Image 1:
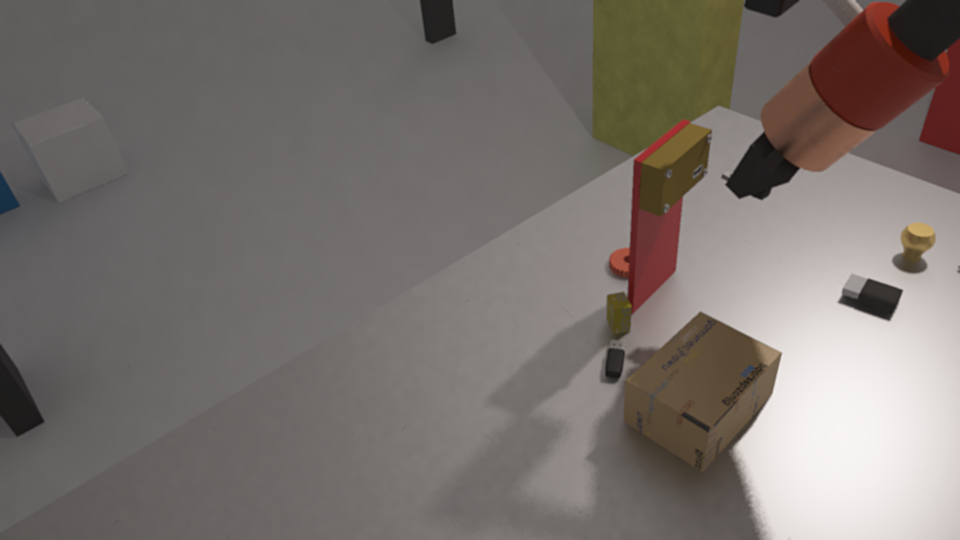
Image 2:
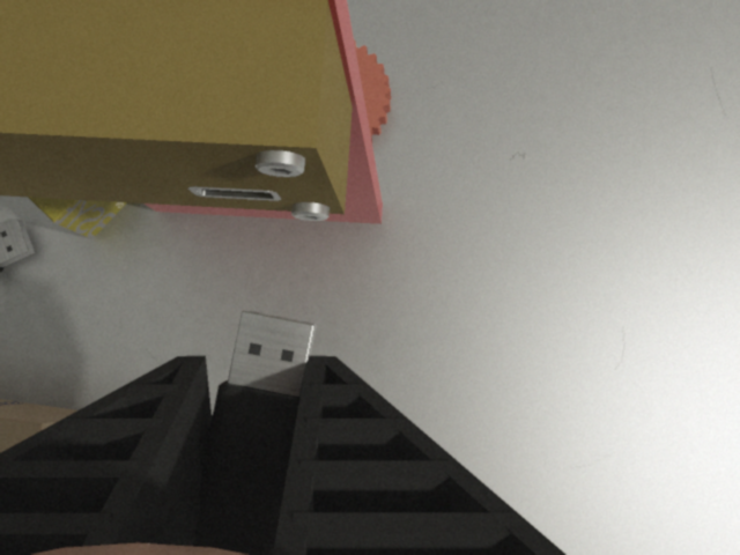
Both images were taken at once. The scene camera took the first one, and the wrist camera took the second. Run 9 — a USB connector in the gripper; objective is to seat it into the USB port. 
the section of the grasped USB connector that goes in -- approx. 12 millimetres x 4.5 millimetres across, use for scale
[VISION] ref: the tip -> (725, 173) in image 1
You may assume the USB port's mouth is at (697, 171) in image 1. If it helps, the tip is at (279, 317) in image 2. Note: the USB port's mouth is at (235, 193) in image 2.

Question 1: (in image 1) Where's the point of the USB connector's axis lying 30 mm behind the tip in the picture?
(757, 189)
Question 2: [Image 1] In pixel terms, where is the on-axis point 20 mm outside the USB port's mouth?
(720, 178)
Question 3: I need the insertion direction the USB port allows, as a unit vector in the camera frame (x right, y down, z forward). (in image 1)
[-0.75, -0.37, 0.55]
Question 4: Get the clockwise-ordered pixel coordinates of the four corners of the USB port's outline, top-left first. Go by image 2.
(193, 188), (270, 192), (275, 199), (201, 195)
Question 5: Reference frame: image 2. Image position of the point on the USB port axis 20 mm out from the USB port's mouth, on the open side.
(224, 313)
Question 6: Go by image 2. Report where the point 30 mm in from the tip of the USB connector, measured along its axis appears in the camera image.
(243, 499)
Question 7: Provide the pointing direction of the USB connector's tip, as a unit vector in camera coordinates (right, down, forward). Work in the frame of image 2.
[0.19, -0.98, 0.03]
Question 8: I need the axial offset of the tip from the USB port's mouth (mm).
20.1 mm
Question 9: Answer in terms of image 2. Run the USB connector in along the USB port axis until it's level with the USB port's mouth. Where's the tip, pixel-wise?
(289, 196)
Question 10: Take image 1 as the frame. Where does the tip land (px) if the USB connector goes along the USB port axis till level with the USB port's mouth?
(703, 166)
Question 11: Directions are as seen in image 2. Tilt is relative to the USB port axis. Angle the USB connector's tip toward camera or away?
away
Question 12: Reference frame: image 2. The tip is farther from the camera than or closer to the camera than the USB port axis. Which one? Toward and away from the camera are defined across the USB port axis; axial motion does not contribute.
Closer
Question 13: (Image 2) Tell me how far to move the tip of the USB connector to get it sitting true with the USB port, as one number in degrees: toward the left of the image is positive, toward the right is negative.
7°
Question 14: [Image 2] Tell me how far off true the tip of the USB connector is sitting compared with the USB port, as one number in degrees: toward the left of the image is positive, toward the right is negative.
-7°
